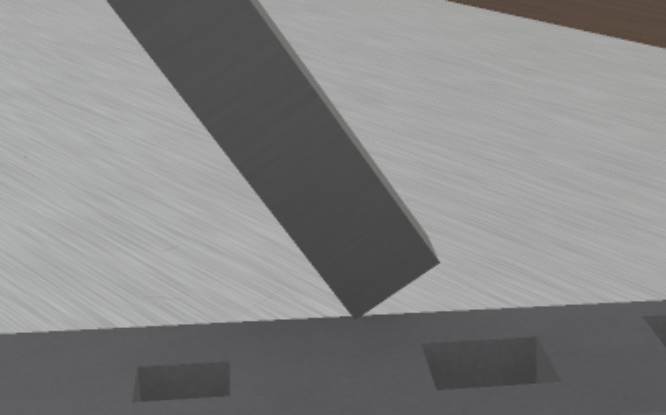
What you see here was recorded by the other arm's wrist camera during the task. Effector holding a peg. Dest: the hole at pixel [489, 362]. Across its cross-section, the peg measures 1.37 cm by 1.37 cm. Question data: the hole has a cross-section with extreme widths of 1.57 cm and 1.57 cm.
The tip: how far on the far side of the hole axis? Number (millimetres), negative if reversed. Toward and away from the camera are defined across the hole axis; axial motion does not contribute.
19.1
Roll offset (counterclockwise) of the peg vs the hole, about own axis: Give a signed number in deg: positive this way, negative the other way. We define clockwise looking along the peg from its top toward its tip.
0.0
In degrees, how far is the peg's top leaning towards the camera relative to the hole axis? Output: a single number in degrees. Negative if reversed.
2.8
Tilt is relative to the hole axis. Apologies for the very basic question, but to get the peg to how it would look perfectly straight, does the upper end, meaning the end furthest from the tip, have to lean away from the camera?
Yes
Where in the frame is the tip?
(392, 276)
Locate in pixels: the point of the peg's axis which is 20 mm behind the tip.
(304, 159)
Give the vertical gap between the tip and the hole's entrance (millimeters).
5.1
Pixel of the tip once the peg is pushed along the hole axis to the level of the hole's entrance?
(393, 311)
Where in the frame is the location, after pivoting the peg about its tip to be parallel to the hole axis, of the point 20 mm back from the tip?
(388, 134)
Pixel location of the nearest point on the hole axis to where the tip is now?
(489, 325)
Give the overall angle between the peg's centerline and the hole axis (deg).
33.4
